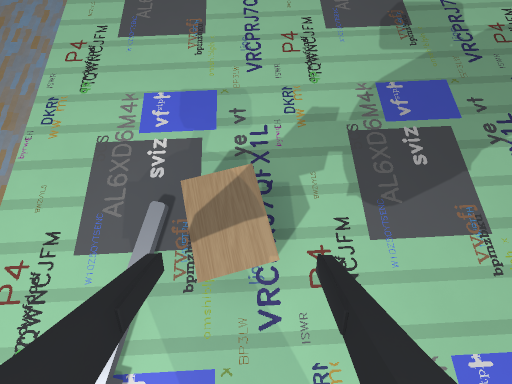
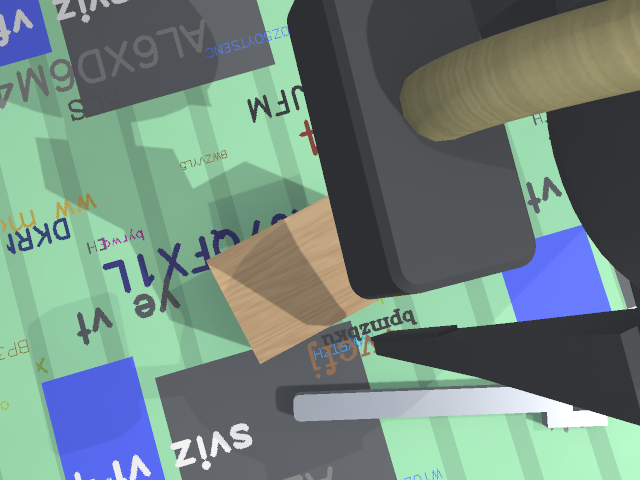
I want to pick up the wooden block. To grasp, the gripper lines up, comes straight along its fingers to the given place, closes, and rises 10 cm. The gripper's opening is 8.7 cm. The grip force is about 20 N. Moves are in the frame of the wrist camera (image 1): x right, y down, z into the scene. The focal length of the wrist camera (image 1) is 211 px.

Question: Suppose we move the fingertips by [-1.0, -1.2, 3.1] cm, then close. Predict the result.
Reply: It's held firmly, and lifts cleanly.

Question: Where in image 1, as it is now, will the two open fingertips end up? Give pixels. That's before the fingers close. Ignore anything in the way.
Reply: [168, 229] and [289, 230]
